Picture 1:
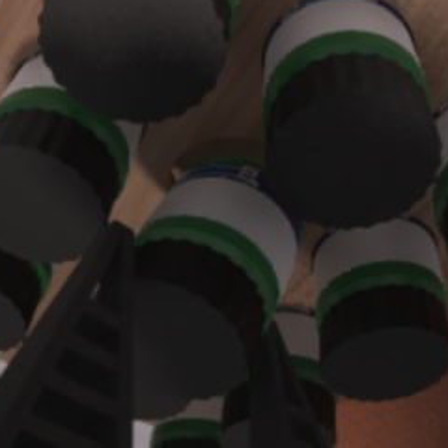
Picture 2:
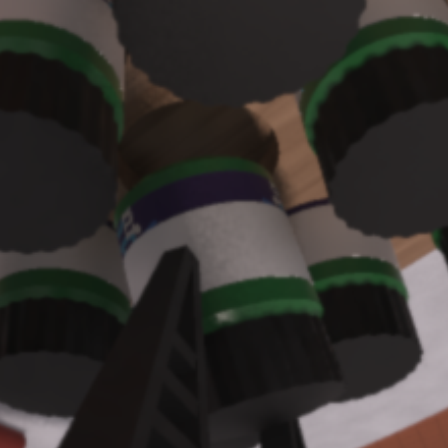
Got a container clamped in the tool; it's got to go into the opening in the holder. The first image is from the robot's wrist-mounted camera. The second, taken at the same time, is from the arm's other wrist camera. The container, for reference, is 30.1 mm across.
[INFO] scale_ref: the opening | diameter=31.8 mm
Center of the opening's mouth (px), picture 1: (234, 193)
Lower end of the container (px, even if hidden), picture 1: (239, 212)
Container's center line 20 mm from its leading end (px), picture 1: (209, 266)
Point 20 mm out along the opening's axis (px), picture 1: (228, 254)
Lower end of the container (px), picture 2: (191, 196)
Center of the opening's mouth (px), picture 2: (197, 160)
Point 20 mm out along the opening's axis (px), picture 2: (207, 241)
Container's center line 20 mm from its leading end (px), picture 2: (221, 291)
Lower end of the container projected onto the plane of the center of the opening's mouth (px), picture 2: (188, 164)
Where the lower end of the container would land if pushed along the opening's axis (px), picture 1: (241, 188)
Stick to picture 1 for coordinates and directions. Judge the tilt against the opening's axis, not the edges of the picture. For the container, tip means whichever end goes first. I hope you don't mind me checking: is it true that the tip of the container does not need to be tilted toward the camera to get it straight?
No
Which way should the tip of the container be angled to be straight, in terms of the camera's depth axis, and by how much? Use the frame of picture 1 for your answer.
Toward the camera, 7°
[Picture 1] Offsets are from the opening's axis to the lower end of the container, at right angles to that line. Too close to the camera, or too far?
Too close.
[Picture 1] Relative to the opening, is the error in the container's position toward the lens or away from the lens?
Toward the lens
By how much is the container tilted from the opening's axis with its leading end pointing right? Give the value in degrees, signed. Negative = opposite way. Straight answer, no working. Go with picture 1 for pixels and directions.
14
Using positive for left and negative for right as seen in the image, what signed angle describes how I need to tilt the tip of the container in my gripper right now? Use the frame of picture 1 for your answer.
14°
